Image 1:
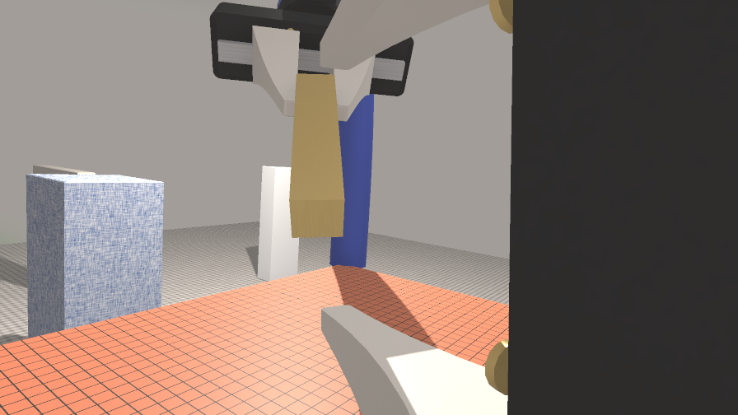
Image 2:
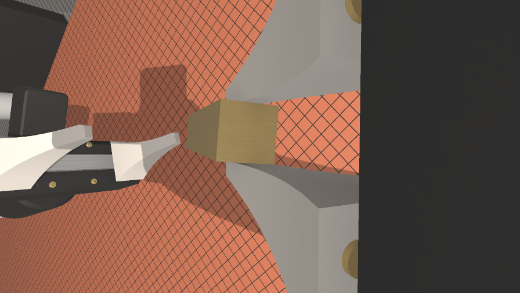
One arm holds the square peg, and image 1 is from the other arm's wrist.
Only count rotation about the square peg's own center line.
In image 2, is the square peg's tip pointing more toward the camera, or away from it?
Away
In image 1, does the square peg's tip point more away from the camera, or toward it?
Toward
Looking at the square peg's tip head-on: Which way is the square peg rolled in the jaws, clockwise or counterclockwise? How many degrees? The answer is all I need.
Counterclockwise, 5°
